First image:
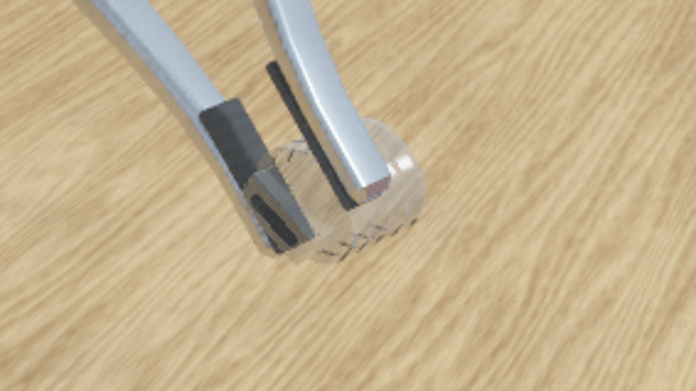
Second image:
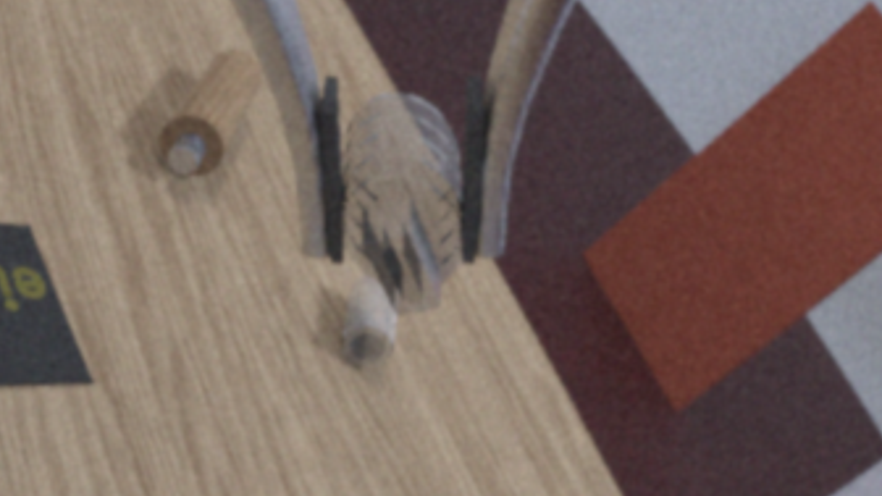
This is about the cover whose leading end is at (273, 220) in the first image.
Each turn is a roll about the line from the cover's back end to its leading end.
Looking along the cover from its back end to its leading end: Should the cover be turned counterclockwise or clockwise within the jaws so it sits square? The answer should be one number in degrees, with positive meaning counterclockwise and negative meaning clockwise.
18

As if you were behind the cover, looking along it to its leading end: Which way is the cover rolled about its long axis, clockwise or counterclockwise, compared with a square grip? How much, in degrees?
Clockwise, 18 deg

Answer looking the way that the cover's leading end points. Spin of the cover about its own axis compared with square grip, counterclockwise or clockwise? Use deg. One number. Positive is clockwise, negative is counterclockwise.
18

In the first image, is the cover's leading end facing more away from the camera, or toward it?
Toward
